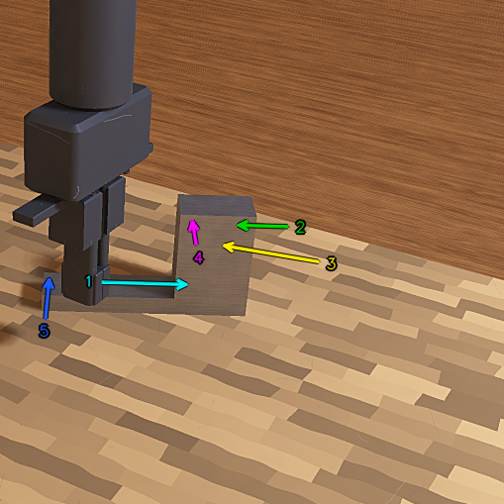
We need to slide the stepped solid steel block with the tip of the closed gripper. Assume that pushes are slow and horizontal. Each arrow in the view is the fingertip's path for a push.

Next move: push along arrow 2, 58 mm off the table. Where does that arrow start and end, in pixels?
From [287, 226] to [238, 225]

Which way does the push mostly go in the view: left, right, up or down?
left

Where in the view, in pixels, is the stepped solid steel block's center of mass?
[187, 264]

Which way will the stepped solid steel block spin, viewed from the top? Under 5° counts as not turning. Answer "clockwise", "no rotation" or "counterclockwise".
no rotation
